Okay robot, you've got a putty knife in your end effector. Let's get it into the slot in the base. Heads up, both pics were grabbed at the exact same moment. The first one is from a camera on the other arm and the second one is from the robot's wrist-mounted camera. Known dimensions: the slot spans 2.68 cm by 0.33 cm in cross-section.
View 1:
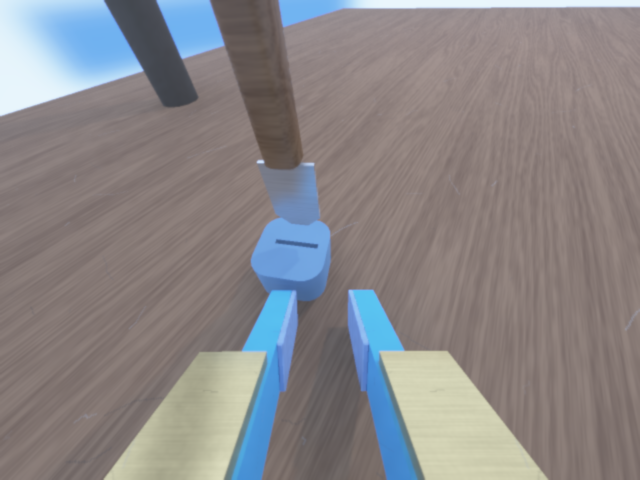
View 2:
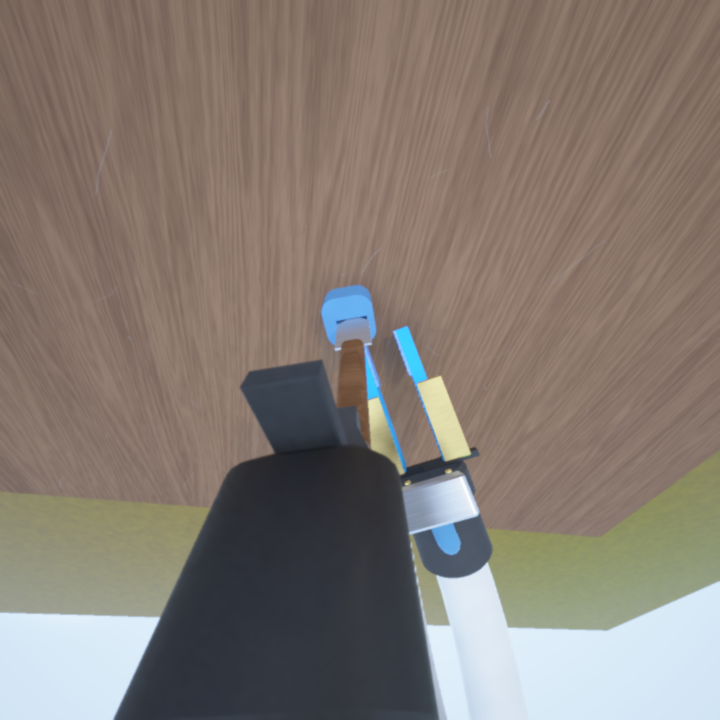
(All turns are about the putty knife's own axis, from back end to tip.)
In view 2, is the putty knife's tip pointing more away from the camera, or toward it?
Away

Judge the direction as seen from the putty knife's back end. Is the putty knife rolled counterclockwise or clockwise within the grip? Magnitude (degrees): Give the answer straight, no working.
0°
